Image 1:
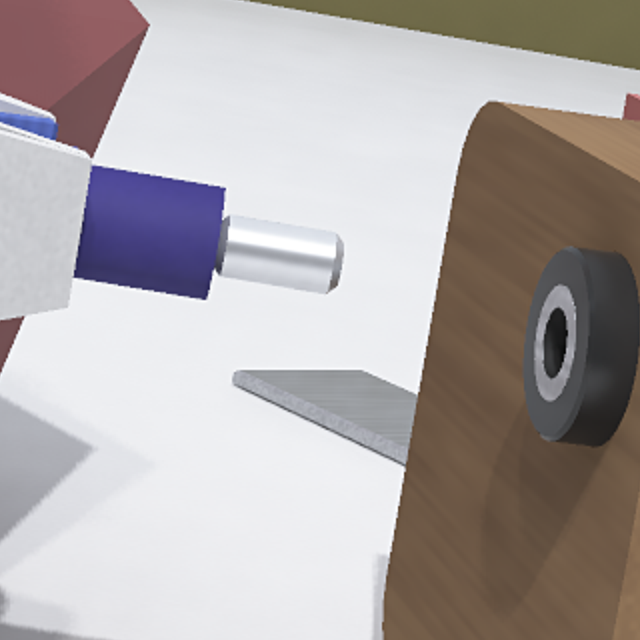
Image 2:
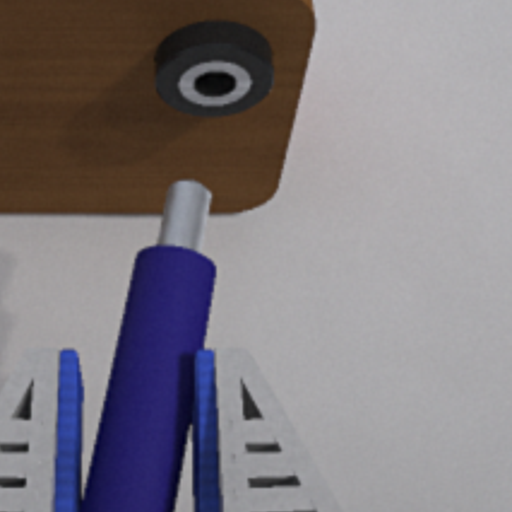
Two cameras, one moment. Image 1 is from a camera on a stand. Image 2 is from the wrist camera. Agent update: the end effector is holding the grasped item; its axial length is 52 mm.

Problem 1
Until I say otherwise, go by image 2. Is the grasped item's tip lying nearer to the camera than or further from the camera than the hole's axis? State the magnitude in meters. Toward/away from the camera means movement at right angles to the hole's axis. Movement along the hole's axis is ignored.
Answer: nearer, 0.004 m
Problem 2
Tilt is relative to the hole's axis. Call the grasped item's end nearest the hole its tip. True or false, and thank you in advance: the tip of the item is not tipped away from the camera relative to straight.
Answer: False
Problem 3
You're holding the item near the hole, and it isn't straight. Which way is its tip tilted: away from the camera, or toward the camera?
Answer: away
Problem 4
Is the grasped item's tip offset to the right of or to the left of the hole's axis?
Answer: left
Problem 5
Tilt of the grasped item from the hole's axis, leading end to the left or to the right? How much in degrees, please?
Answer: right, 11 deg
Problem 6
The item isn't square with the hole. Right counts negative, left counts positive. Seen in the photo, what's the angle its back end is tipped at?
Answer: 11°
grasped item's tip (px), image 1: [340, 265]
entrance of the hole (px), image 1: [555, 343]
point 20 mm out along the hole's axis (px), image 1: [335, 316]
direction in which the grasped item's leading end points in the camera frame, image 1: [0.98, 0.17, 0.03]
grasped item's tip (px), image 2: [190, 187]
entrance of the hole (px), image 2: [214, 84]
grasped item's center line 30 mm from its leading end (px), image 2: [146, 414]
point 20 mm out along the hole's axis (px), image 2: [222, 208]
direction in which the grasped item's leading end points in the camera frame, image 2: [0.19, -0.78, 0.59]
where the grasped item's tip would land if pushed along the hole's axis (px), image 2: [185, 67]
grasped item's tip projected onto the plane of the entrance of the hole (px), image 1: [547, 291]
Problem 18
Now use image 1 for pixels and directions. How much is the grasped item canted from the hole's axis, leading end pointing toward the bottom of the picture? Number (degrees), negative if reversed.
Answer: 3
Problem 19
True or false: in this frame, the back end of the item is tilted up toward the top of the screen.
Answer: True
